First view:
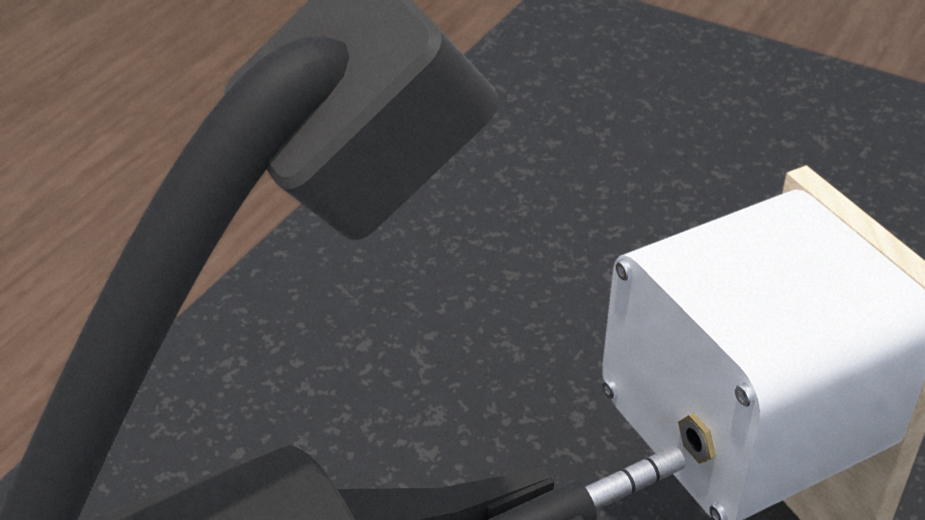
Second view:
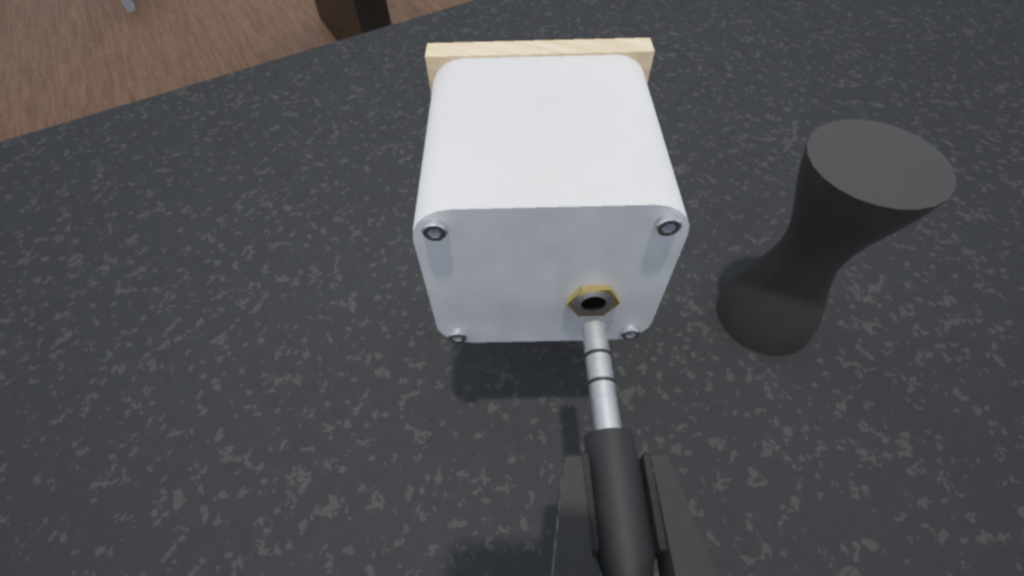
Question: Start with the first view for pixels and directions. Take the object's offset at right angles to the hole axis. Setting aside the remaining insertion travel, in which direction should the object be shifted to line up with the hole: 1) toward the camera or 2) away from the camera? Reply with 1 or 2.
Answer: 1
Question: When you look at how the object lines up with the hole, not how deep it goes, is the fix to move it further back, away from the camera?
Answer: No
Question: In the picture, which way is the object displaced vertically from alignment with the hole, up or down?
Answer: Down
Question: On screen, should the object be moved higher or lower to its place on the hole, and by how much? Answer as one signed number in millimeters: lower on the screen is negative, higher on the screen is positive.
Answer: +2.4 mm
